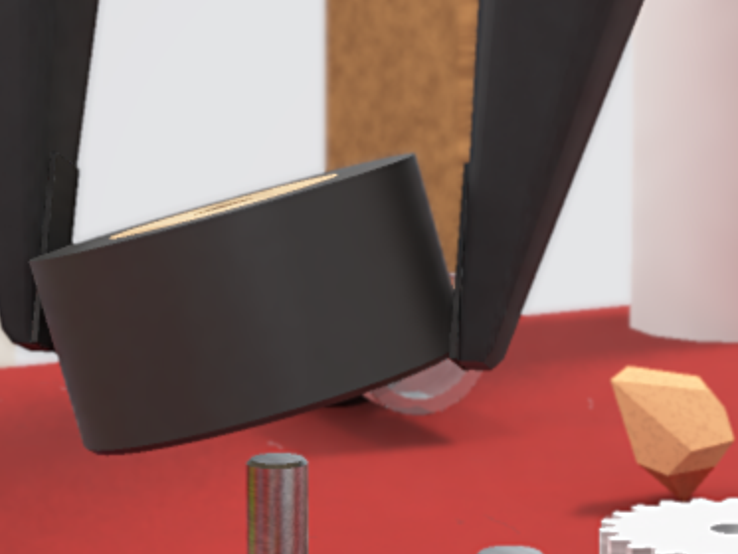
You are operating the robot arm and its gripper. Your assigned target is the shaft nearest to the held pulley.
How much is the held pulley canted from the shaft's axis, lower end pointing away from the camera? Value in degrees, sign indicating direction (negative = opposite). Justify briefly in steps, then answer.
If it were straight, the held pulley would be seen about 79° from end-on
It's seen about 84° from end-on
Its upper end leans 84 - 79 = 5° further from the camera, so its lower end points nearer to the camera
Final answer: -5
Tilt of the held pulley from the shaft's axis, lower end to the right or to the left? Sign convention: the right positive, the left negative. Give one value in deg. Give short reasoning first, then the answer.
Lower end at [278, 396]
20 mm back along its center line: [227, 218]
If it were straight, that would be at [277, 212]
The difference has a component of 50.3 px to the left
At about 9.4 px/mm, that's 50.3 / 9.4 = 5.4 mm
Its upper end leans asin(5.4 / 20) = 16° that way, so its lower end points to the right
Final answer: 16
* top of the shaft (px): [277, 458]
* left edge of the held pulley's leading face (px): [86, 451]
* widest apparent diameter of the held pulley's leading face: 396 px
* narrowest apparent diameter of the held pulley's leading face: 45 px
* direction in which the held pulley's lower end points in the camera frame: [0.26, 0.96, 0.10]
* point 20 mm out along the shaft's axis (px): [276, 274]
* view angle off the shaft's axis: 78°
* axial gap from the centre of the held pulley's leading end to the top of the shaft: 6.5 mm
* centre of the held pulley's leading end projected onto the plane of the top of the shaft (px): [278, 455]
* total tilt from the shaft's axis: 16°
